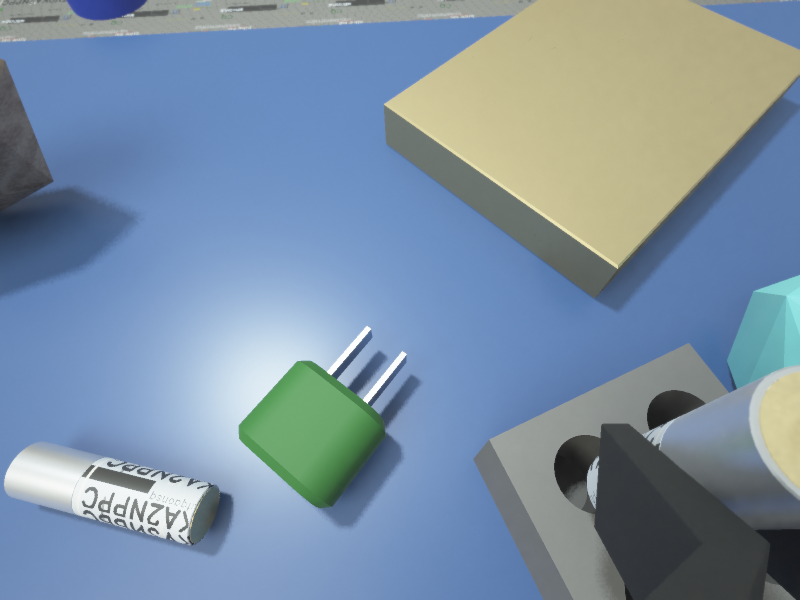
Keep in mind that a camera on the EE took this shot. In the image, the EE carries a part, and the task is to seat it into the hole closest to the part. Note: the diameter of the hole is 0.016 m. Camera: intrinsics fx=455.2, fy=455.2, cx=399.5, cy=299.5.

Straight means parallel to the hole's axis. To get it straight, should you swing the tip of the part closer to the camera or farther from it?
closer
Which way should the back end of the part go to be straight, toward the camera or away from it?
Away from the camera, by 2°.
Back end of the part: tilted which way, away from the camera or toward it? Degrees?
Toward the camera, 2°
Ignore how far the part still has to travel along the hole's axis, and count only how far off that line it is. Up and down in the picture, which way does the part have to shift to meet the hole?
Up
